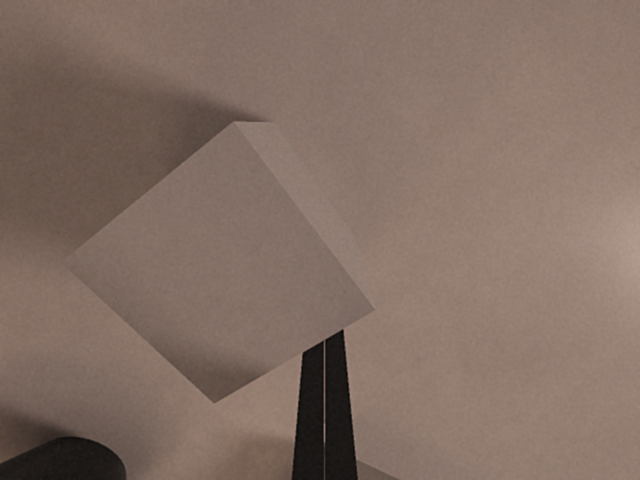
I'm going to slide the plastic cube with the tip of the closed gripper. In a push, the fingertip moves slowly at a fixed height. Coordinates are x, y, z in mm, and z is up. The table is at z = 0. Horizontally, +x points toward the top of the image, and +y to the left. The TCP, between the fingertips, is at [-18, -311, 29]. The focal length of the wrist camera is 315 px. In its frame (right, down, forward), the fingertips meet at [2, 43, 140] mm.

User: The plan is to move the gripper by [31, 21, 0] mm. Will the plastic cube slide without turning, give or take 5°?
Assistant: Yes.
